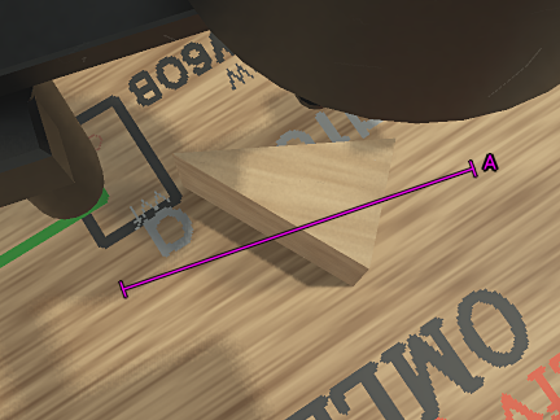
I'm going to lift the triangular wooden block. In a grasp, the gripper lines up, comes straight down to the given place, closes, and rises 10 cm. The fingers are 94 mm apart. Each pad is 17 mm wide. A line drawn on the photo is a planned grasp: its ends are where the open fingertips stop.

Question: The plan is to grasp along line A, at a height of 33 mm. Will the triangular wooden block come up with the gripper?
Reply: No
